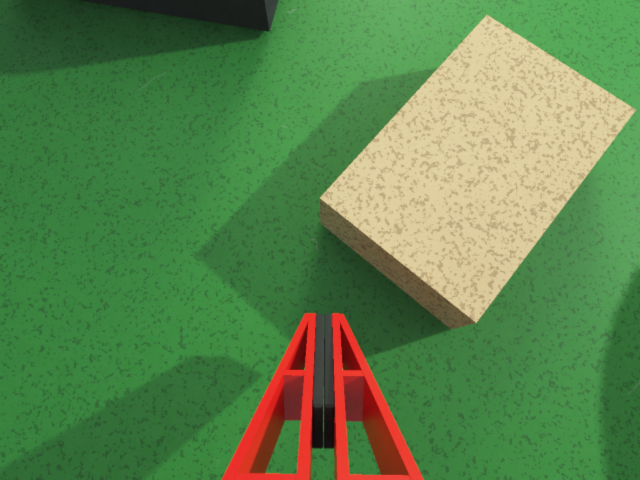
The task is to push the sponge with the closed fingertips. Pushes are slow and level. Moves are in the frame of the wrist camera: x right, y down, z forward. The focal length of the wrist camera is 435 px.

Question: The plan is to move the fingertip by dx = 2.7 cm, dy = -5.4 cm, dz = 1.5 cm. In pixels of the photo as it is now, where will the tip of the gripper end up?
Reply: (402, 160)

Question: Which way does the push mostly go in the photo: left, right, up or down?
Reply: up

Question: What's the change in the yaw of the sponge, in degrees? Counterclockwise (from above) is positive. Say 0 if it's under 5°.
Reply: -19

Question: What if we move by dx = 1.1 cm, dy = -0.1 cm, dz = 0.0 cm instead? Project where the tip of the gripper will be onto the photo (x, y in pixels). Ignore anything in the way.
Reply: (359, 327)
